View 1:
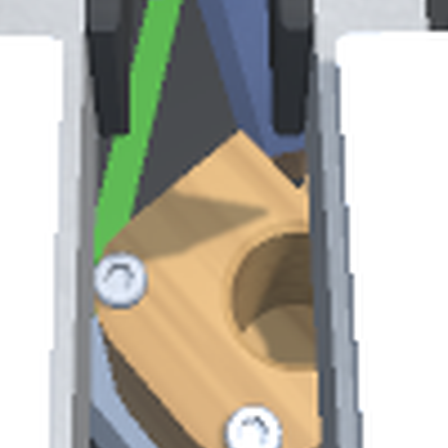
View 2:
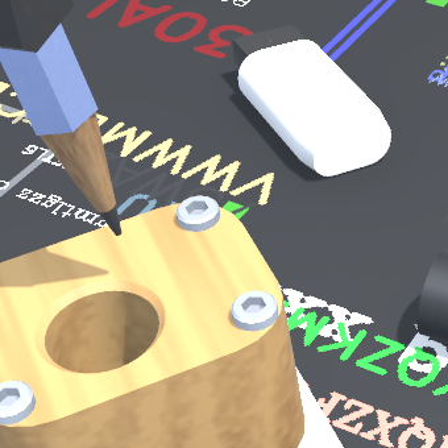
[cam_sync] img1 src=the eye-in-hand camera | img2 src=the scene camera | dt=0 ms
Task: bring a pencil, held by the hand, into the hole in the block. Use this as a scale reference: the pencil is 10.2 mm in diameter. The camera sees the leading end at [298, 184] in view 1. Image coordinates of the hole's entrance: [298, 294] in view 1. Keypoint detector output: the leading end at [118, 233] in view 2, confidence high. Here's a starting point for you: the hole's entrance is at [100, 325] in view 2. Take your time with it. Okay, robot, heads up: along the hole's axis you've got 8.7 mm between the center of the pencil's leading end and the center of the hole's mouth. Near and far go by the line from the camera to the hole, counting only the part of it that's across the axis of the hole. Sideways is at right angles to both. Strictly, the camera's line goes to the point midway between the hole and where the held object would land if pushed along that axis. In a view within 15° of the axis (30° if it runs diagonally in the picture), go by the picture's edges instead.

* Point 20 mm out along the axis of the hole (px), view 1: [299, 232]
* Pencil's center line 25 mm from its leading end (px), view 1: [279, 108]
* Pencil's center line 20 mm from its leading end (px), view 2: [70, 129]
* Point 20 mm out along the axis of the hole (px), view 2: [66, 222]
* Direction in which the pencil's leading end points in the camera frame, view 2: [0.17, 0.67, 0.73]
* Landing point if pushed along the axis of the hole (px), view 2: [131, 276]
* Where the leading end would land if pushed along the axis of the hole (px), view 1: [298, 212]
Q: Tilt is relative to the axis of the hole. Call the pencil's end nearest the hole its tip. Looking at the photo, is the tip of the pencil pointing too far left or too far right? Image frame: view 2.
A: It's pointing too far right.
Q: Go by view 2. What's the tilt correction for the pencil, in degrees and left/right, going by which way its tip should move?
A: 7° left
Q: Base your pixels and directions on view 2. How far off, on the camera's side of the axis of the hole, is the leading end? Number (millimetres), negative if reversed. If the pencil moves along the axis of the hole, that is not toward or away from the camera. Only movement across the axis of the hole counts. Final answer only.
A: -9
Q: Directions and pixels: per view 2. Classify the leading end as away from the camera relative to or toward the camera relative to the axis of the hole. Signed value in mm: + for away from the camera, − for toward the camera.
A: 9
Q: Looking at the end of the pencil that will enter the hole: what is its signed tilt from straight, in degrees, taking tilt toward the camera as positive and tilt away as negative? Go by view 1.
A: -4°
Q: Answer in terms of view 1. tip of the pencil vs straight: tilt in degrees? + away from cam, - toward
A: +4°
